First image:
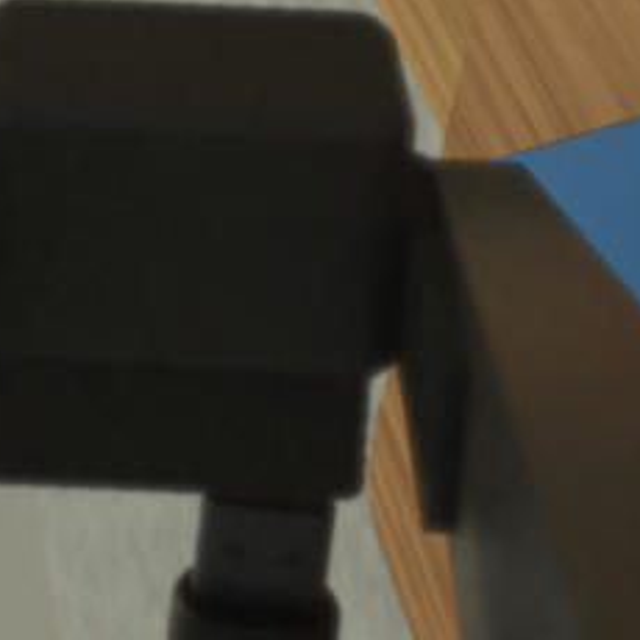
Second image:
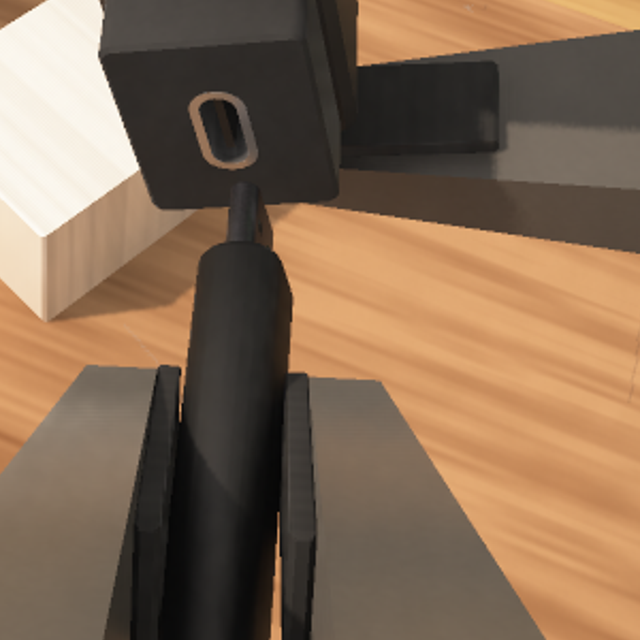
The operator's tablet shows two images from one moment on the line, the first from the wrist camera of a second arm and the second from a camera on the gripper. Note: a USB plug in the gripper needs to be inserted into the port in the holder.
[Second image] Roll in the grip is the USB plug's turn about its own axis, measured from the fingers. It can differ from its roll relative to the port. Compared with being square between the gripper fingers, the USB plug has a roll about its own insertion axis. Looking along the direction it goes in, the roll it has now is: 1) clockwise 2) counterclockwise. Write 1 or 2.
2
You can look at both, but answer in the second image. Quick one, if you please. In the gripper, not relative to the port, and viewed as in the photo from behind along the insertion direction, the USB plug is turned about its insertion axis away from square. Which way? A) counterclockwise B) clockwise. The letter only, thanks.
A
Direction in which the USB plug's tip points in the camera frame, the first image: [0.10, -0.97, -0.24]
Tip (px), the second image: (252, 210)
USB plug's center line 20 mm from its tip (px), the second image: (234, 413)
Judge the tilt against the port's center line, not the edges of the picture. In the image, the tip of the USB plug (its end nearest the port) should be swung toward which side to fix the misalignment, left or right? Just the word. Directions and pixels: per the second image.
left
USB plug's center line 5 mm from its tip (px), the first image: (260, 567)
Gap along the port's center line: 3.8 mm
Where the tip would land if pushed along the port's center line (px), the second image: (254, 174)
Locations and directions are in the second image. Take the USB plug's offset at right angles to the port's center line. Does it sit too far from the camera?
Yes.
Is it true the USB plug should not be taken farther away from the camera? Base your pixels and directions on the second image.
Yes
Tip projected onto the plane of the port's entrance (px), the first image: (273, 439)
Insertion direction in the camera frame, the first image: [0.05, -0.97, -0.22]
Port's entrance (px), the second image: (224, 131)
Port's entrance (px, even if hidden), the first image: (170, 420)
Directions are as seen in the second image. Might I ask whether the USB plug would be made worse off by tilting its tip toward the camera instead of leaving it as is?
No
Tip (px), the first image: (269, 495)
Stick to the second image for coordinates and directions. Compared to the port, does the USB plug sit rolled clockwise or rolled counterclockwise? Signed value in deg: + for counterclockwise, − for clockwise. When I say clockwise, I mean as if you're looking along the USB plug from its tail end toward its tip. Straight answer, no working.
2
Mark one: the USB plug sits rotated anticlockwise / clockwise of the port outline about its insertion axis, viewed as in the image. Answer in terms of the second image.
anticlockwise
